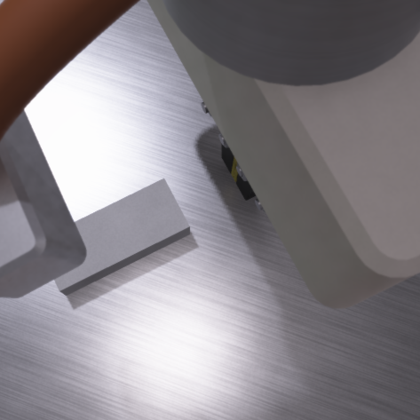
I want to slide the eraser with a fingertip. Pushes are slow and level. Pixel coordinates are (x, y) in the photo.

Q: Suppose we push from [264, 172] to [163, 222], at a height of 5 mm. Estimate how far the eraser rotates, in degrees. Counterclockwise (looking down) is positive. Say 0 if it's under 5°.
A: 0
